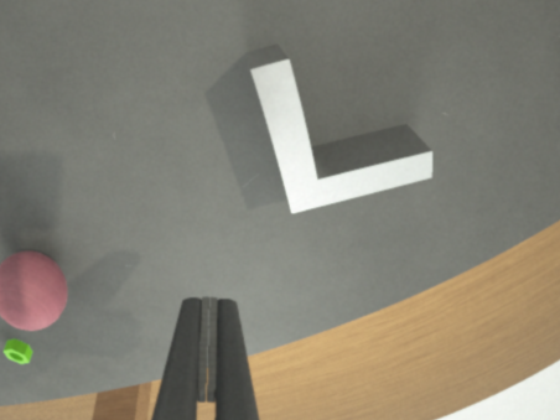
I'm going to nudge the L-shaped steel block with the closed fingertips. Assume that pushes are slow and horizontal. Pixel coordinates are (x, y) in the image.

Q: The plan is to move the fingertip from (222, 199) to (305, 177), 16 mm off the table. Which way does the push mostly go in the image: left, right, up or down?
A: right

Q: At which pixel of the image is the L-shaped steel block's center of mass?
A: (325, 144)

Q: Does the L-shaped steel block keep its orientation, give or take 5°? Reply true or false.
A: false
